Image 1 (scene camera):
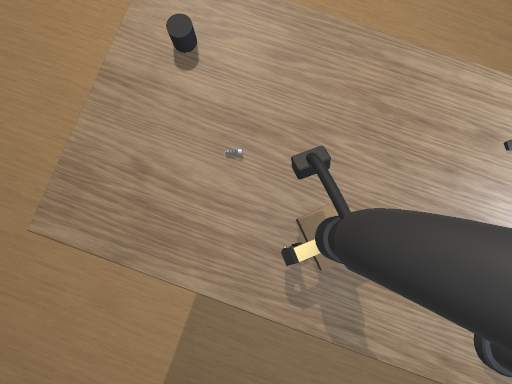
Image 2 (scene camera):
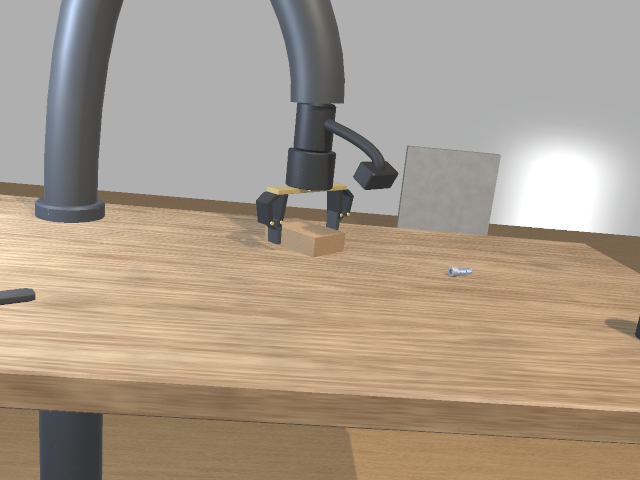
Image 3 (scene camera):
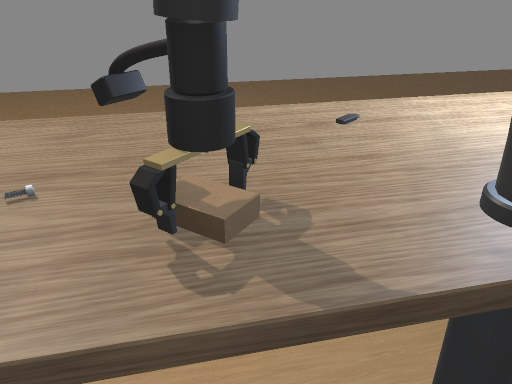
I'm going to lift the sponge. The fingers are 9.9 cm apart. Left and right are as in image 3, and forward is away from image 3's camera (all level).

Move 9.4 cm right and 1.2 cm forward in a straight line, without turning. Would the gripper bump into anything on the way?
Yes.
